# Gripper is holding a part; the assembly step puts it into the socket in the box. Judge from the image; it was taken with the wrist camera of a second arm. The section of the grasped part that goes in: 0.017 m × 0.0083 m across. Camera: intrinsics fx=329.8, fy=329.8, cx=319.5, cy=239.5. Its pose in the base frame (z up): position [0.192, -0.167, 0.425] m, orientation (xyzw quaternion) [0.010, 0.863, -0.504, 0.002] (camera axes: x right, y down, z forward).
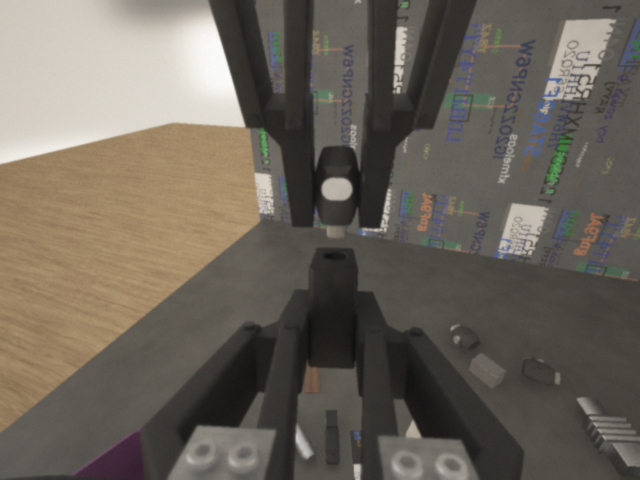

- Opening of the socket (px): [335, 255]
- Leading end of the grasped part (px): [336, 235]
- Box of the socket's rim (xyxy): [324, 251, 346, 259]
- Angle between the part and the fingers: 29.5°
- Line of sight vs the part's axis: 81.5°
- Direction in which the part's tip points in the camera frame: [-0.01, 0.99, 0.16]
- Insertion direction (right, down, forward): [-0.01, 0.99, 0.16]
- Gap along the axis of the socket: 9.8 mm
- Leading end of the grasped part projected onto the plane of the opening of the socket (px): [335, 255]
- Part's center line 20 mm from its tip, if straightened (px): [336, 193]
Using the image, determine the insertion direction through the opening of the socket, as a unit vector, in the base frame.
[0.03, 0.34, -0.94]
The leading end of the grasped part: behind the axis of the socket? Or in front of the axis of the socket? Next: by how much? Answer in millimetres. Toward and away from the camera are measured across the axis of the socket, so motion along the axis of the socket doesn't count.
Can't tell exactly from this view: somewhere between 9.0 mm in front and 2.0 mm behind. A closer look or another angle would help.
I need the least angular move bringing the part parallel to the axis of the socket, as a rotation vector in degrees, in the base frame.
[0, 0, 0]
